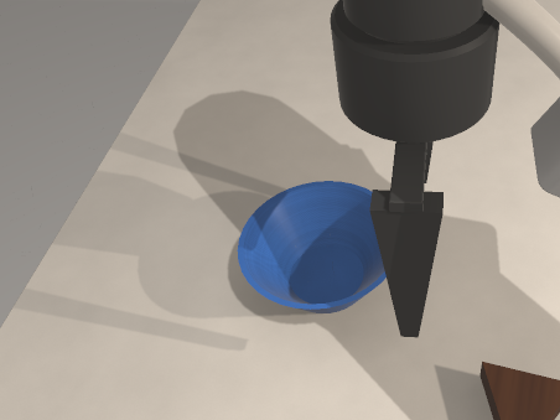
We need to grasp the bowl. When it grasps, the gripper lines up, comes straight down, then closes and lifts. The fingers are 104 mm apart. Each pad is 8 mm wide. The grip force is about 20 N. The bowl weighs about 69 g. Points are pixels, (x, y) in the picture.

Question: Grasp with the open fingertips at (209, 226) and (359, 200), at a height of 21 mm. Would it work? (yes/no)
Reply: no
